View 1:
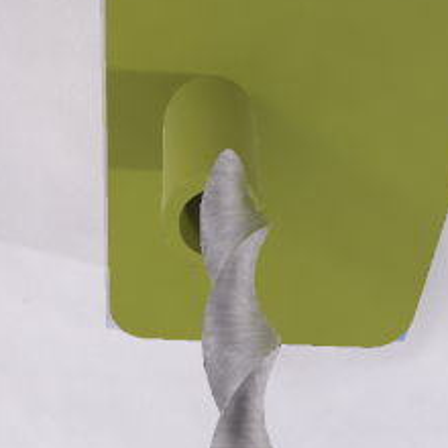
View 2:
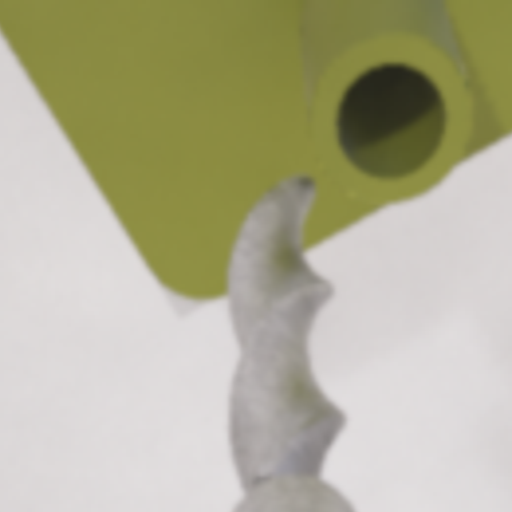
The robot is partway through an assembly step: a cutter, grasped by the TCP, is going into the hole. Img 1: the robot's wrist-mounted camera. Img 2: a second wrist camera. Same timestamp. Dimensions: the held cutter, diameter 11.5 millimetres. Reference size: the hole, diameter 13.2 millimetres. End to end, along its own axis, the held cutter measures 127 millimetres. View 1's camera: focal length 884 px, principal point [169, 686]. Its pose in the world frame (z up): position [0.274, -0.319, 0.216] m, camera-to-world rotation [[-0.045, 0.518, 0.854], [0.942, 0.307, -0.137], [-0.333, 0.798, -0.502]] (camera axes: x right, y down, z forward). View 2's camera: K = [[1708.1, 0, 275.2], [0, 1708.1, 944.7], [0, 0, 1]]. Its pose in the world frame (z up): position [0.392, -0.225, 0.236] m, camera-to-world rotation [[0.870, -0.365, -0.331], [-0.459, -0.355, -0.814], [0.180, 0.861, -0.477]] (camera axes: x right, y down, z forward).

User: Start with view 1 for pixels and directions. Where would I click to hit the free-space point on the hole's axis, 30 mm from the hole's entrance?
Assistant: [216, 324]

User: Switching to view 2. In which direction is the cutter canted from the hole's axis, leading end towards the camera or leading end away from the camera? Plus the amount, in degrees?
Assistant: 0 degrees

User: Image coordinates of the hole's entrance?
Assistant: [390, 122]

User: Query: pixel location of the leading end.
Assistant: [277, 214]

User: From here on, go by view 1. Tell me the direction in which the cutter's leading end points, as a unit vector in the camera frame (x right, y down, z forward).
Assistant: [0.00, -0.85, 0.52]

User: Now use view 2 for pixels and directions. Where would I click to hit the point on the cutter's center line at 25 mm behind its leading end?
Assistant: [282, 306]

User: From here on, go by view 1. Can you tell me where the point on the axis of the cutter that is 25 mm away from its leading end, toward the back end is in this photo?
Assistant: [237, 273]

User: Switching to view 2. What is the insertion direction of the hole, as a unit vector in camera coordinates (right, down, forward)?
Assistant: [-0.02, -0.70, 0.72]

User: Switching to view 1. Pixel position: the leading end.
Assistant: [232, 183]

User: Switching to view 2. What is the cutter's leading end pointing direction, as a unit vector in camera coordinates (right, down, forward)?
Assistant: [-0.02, -0.70, 0.72]

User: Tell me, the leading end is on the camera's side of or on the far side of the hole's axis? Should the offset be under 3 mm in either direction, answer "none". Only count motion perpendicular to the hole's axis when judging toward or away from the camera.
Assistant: Far side

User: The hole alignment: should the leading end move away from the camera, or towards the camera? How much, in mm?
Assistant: 4 mm towards

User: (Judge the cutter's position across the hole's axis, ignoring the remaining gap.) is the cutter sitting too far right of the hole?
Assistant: no

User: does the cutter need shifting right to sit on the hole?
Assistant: yes

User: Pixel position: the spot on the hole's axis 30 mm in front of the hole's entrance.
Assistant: [409, 221]

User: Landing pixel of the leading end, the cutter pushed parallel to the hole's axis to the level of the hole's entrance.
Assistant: [275, 174]

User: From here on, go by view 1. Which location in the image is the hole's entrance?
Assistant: [213, 223]

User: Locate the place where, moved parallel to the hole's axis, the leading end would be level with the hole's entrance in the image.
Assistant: [229, 143]
